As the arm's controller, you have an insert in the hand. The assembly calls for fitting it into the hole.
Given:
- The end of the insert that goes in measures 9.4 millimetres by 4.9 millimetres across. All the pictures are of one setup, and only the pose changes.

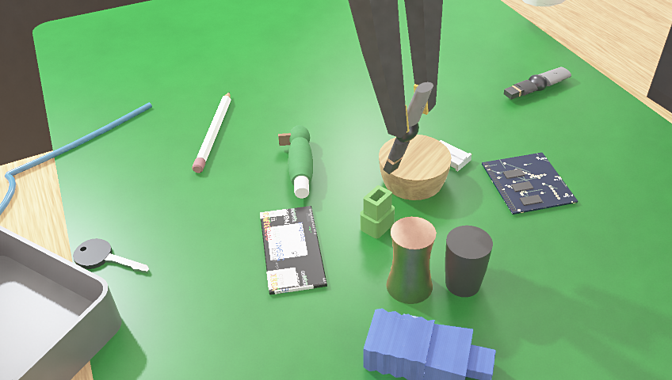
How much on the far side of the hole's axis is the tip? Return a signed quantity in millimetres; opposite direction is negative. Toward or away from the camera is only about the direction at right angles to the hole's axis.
1.1
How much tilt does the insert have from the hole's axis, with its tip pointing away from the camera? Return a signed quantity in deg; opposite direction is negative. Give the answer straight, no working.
1
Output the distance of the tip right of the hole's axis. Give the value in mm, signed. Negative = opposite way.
7.3
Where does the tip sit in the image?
(390, 169)
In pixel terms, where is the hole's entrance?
(377, 195)

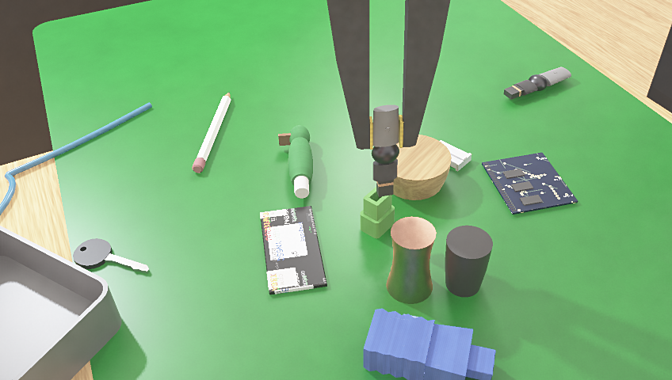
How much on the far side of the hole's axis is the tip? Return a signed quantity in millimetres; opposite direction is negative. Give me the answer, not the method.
-3.9
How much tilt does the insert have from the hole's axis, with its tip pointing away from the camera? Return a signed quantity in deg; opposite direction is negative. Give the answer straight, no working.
-2
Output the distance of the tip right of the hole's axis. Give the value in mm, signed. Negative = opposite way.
4.4
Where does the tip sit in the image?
(384, 193)
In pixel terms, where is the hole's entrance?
(377, 195)

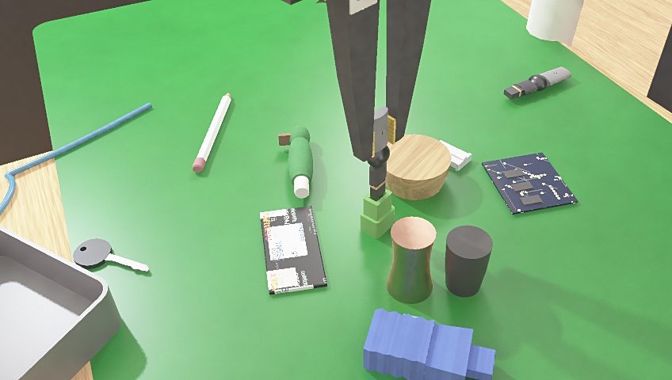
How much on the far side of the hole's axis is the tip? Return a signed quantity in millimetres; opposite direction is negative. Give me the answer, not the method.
0.0
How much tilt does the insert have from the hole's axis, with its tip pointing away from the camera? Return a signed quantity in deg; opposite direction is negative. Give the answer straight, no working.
0
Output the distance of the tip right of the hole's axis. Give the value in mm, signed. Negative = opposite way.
0.0
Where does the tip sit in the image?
(377, 194)
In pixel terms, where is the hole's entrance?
(377, 195)

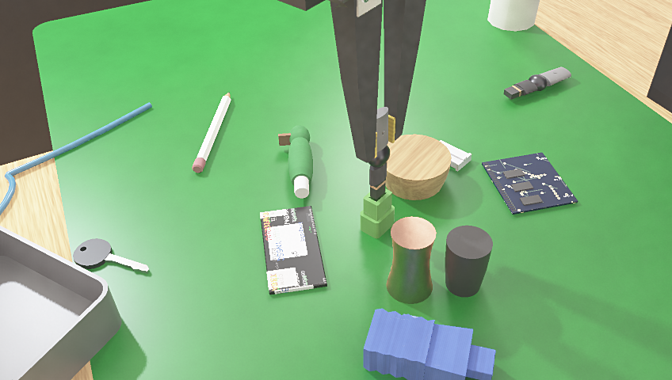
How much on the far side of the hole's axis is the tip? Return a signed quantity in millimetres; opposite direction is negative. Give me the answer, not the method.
0.0
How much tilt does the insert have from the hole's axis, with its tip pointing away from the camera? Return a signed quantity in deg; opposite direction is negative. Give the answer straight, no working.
0
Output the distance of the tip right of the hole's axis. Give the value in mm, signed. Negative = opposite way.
0.0
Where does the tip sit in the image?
(377, 194)
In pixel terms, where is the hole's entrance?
(377, 195)

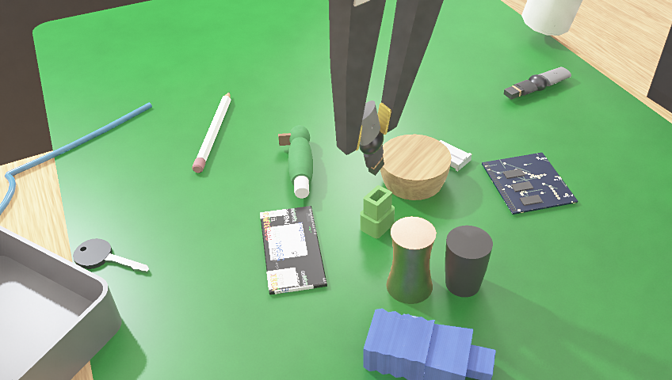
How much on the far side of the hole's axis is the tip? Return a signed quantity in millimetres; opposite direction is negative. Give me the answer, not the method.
-1.1
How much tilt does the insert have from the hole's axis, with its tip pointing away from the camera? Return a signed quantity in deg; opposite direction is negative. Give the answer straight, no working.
21
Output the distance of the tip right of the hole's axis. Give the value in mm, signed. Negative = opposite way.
-1.0
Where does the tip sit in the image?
(376, 168)
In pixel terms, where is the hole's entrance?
(377, 195)

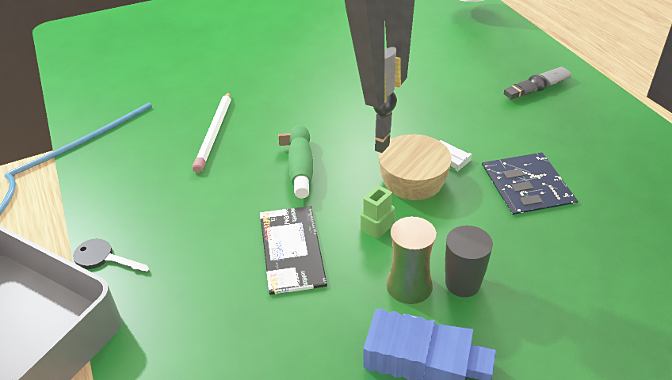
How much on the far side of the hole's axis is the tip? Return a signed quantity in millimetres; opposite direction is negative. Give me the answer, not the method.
-1.4
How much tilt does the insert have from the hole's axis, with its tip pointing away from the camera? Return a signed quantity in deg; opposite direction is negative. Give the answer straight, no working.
-2
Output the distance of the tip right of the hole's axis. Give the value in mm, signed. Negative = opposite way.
2.0
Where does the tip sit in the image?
(382, 148)
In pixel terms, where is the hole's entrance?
(377, 195)

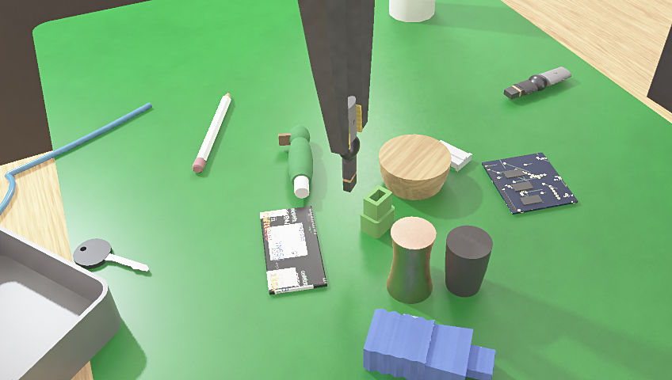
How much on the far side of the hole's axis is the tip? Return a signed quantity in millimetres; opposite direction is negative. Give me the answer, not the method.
-4.7
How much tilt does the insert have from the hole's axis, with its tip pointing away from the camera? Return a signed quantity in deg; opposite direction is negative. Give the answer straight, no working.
0
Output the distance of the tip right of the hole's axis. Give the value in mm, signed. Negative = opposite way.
-17.3
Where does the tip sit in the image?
(349, 187)
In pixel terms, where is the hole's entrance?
(377, 195)

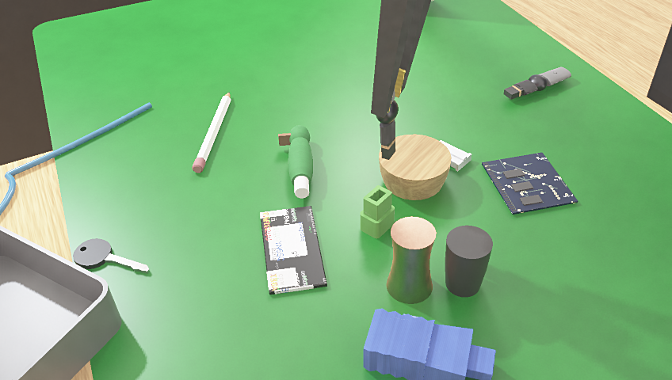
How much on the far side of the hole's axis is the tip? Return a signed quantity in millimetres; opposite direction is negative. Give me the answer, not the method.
5.3
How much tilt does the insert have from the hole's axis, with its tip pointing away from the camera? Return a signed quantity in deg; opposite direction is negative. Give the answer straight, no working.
-2
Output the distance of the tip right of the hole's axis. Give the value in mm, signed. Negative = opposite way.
6.1
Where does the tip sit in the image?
(388, 155)
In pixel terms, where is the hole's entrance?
(377, 195)
